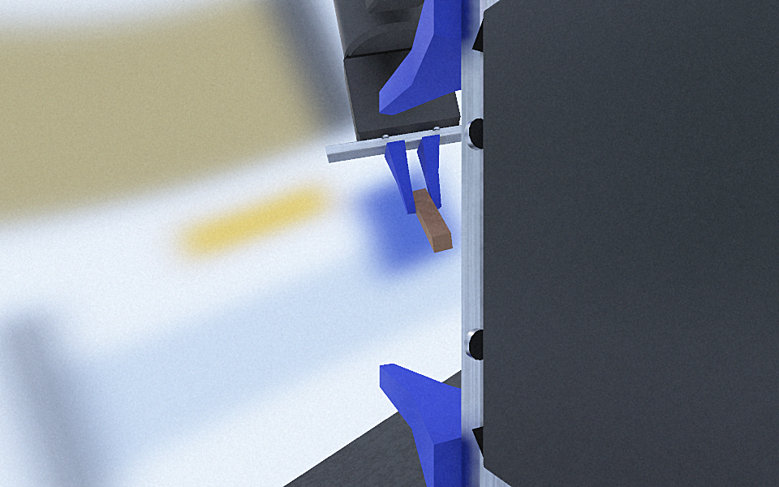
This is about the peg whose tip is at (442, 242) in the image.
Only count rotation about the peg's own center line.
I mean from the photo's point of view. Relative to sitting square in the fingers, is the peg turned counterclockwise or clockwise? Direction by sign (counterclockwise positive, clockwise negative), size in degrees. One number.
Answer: 4
